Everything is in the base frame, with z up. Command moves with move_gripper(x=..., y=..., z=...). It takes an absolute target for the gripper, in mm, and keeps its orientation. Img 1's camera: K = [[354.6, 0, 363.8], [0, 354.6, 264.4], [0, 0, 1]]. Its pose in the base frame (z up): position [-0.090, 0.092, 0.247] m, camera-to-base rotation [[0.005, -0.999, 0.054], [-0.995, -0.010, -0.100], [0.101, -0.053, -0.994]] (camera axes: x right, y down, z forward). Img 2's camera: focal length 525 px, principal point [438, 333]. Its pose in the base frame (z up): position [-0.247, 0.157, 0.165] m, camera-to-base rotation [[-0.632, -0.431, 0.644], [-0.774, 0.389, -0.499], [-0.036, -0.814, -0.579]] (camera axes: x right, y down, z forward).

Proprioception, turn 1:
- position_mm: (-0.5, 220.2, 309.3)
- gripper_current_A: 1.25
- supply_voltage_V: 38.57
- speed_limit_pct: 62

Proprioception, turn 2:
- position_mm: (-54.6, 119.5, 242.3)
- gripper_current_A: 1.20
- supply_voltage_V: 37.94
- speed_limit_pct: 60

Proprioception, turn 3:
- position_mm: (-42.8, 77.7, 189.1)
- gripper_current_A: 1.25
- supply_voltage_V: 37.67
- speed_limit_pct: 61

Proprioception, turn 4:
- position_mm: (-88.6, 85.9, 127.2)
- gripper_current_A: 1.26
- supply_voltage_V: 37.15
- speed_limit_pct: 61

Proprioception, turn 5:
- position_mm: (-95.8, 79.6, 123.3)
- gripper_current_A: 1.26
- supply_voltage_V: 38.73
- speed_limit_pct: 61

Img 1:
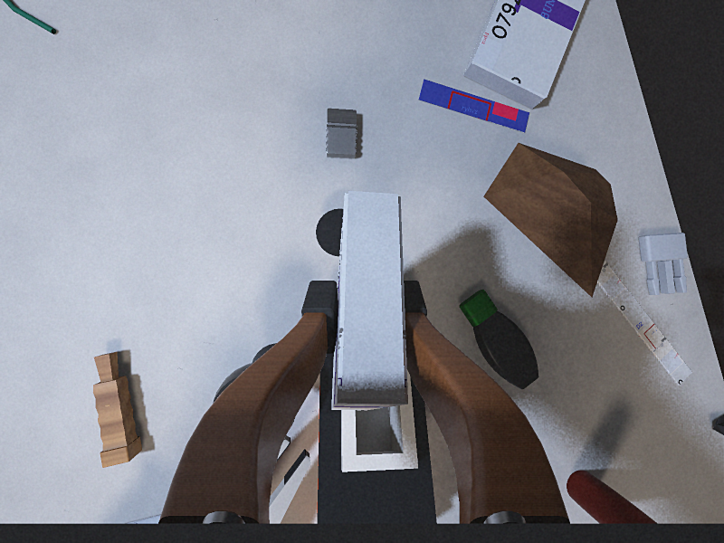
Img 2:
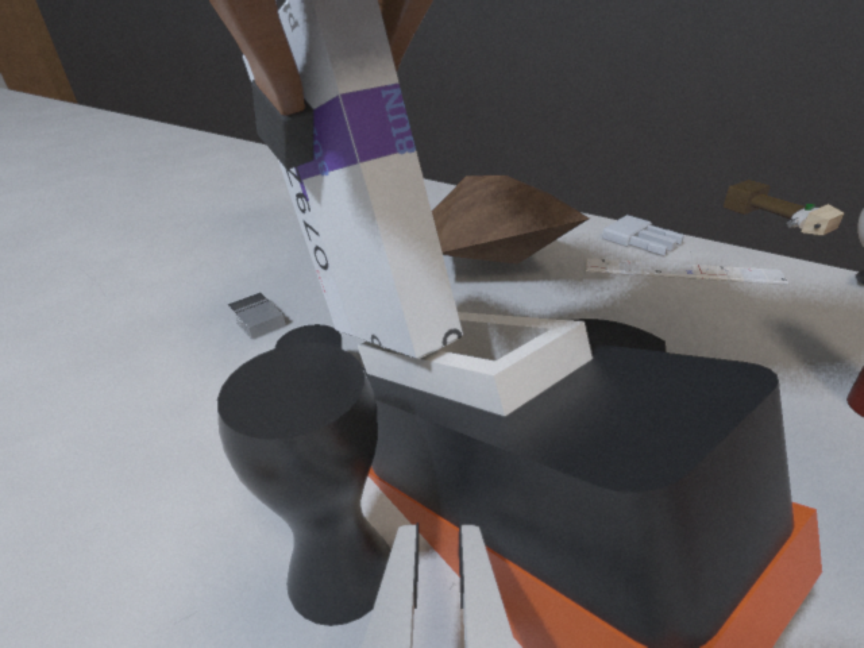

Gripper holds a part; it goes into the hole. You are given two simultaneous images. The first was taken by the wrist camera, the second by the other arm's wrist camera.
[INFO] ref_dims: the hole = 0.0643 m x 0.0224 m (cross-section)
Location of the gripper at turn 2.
(-54.6, 119.5, 242.3)
